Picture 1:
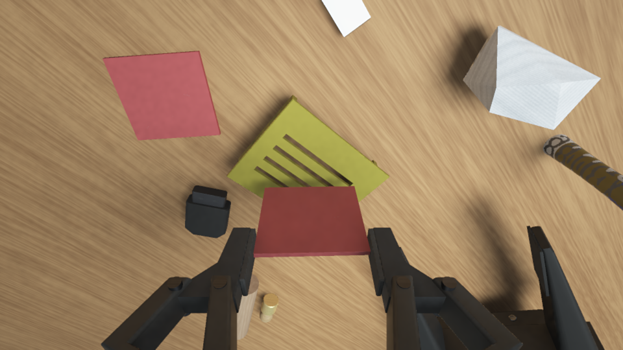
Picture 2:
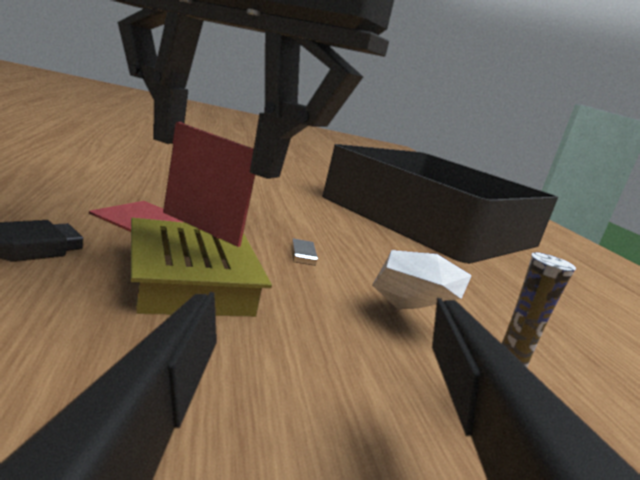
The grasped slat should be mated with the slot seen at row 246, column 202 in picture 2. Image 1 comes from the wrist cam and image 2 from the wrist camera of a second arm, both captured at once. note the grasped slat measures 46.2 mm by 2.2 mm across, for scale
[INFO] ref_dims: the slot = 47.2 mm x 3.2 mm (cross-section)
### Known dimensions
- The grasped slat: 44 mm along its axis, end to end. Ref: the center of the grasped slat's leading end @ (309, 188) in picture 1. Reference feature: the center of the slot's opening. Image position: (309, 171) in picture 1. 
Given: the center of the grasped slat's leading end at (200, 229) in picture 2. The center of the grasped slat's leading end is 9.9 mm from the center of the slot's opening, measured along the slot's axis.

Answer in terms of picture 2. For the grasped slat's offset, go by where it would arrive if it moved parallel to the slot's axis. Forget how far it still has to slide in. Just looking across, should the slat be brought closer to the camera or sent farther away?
farther away

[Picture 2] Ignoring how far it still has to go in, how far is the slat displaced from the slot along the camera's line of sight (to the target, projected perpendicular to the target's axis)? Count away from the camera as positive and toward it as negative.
-2.9 mm

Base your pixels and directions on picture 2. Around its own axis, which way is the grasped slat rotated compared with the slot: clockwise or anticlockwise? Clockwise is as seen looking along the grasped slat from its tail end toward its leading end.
Anticlockwise
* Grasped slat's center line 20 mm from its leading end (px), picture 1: (310, 214)
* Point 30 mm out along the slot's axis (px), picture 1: (309, 208)
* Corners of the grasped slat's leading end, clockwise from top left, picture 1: (264, 187), (354, 185), (354, 189), (265, 190)
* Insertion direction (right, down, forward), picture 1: [-0.01, -0.55, 0.83]
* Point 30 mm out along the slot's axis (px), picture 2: (211, 187)
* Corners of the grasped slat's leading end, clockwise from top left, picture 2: (162, 212), (166, 212), (240, 246), (237, 247)
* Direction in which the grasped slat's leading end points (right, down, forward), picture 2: [-0.24, 0.92, 0.32]
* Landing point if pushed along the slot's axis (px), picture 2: (197, 248)
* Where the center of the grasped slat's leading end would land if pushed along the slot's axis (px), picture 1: (309, 177)

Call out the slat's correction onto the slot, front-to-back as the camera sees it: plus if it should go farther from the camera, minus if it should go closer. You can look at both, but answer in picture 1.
-3.7 mm

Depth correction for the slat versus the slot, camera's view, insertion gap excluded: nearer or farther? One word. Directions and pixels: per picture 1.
nearer
